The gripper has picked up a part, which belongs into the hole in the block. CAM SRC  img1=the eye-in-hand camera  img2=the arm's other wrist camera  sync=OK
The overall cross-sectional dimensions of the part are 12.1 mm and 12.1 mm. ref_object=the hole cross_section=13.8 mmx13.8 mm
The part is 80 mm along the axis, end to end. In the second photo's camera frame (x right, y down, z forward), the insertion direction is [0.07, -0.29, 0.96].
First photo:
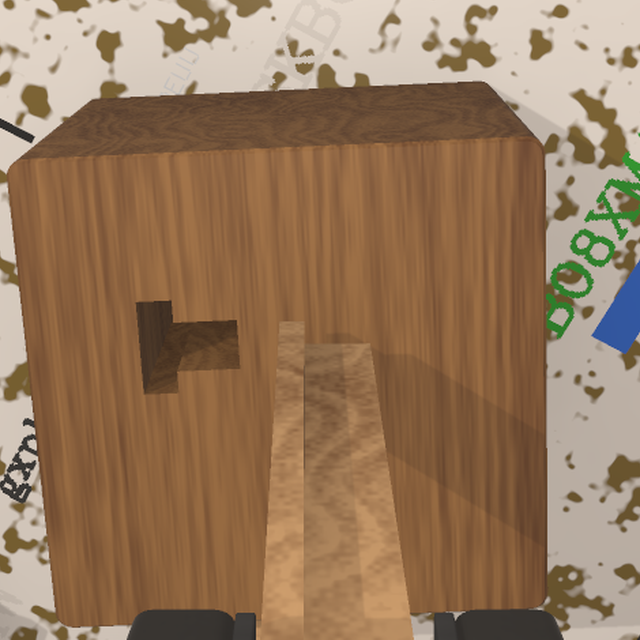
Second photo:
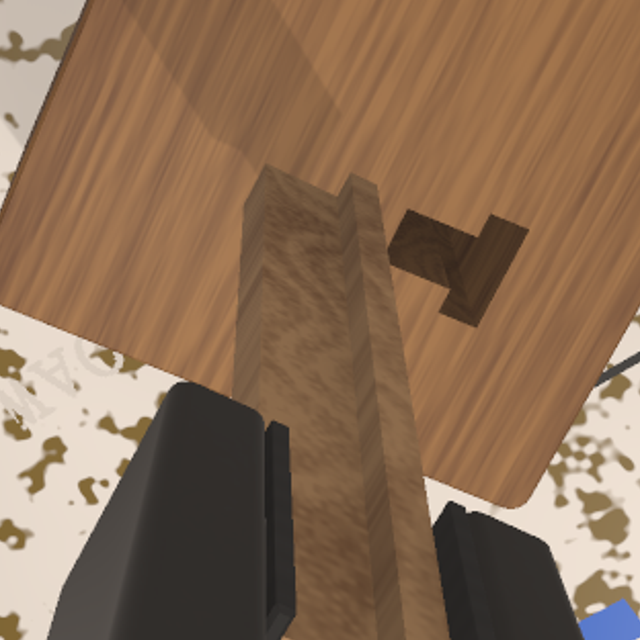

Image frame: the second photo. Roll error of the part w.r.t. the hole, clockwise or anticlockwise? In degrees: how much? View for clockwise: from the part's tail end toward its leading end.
Clockwise, 3 degrees

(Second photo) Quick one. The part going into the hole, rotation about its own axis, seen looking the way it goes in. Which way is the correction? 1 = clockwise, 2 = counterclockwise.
2

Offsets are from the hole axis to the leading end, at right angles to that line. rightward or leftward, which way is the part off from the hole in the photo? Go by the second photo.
leftward

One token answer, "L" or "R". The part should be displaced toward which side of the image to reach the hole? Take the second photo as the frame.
R

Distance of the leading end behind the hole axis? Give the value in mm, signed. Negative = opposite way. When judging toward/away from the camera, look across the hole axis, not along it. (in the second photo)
-11.5

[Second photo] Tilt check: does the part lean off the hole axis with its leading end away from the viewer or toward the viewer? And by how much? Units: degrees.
Away, 1 degree

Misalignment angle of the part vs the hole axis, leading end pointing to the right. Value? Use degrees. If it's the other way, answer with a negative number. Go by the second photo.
1

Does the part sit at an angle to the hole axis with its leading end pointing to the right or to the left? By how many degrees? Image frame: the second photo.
Right, 1 degree
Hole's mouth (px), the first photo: (189, 346)
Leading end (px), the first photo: (325, 363)
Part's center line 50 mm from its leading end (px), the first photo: (336, 616)
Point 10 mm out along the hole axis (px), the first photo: (178, 378)
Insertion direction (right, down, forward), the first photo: [0.00, -0.20, 0.98]
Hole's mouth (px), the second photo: (448, 257)
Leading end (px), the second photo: (303, 206)
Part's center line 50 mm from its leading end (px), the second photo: (311, 441)
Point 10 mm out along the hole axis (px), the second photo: (459, 296)
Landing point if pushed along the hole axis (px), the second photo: (301, 188)
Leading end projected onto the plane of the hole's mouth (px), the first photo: (325, 347)
